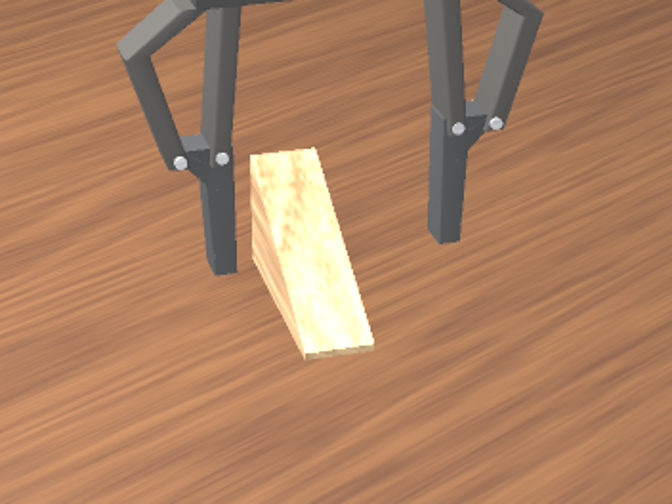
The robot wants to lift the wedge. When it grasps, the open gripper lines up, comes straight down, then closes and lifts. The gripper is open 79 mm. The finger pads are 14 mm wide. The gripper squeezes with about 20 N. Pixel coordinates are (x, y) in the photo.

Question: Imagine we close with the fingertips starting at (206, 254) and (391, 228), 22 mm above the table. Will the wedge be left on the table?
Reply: No
